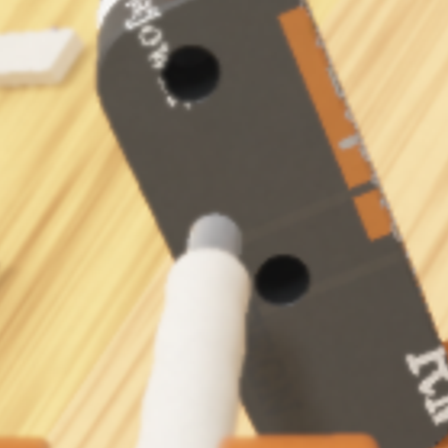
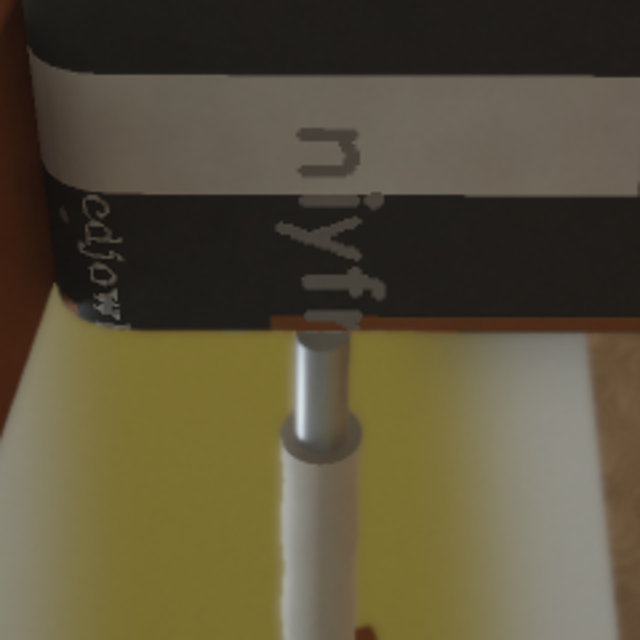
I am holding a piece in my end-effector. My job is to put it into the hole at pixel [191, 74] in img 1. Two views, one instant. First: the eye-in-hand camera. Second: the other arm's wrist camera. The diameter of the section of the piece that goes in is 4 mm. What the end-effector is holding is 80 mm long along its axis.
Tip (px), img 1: (215, 237)
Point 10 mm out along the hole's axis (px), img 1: (195, 113)
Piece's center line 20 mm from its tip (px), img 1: (199, 347)
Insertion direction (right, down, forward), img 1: [-0.01, -0.49, 0.87]
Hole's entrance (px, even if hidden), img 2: (167, 237)
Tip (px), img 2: (322, 332)
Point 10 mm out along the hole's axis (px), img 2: (177, 358)
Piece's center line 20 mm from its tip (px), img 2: (320, 527)
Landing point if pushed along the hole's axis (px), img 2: (318, 216)
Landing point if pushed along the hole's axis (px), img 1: (210, 193)
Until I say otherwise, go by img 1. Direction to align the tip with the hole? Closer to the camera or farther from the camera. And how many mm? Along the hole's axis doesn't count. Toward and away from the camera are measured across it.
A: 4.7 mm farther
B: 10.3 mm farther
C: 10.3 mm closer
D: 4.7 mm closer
C
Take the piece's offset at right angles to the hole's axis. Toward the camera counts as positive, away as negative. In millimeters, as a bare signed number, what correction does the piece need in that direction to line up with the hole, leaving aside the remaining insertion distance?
10.3
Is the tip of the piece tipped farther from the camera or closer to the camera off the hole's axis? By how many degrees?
0.9° farther
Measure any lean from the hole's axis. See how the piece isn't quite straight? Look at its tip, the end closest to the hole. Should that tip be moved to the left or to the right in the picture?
Left
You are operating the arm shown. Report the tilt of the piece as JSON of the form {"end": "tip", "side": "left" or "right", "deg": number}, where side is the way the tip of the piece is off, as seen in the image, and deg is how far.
{"end": "tip", "side": "right", "deg": 5.4}
